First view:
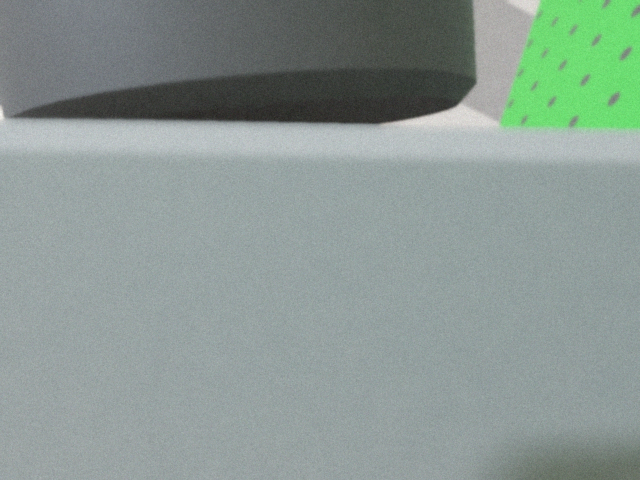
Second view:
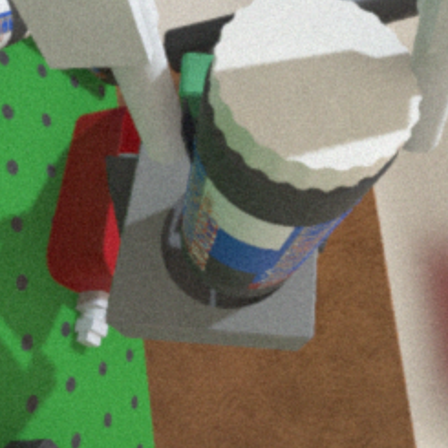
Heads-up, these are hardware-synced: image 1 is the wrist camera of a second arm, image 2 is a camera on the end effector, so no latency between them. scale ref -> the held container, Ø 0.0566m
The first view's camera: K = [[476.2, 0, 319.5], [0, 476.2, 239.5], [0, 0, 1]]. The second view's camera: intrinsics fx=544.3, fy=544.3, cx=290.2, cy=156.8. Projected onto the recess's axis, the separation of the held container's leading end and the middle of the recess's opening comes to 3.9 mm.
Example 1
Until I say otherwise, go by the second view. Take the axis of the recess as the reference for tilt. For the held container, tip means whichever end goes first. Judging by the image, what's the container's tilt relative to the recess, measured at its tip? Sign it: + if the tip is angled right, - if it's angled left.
-7°
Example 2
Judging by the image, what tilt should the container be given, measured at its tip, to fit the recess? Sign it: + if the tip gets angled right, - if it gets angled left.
7°
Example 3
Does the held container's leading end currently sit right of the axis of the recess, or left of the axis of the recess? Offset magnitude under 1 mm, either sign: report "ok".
Right
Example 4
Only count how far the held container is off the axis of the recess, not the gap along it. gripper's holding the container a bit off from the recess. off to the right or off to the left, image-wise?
to the right
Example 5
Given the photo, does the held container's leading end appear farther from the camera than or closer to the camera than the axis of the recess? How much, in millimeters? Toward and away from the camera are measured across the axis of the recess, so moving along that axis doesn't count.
0.4 mm farther
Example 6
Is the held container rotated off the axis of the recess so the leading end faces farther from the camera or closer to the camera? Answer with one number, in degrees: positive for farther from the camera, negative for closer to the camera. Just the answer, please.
-1
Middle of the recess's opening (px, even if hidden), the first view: (294, 160)
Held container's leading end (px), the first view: (256, 129)
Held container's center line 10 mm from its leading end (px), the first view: (246, 51)
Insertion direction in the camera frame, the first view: [-0.02, 0.99, 0.14]
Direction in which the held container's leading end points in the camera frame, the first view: [0.10, 0.98, 0.16]
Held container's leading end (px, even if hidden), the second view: (242, 235)
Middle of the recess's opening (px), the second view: (231, 238)
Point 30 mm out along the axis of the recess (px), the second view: (232, 216)
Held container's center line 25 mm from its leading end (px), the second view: (252, 216)
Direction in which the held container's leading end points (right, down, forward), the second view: [-0.23, 0.44, 0.87]
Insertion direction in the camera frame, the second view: [-0.11, 0.43, 0.90]
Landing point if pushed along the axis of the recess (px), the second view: (242, 238)
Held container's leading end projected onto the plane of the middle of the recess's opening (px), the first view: (256, 159)
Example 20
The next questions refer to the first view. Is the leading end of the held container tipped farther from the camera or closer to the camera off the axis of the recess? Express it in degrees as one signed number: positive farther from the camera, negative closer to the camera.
1
